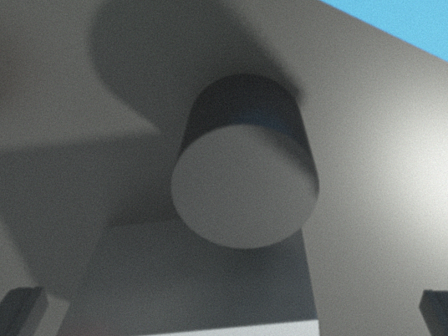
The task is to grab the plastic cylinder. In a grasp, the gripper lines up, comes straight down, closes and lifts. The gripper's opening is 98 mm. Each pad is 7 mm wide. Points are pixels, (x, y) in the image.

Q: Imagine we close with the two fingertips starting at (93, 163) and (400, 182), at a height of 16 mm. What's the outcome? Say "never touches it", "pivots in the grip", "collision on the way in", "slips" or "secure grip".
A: secure grip
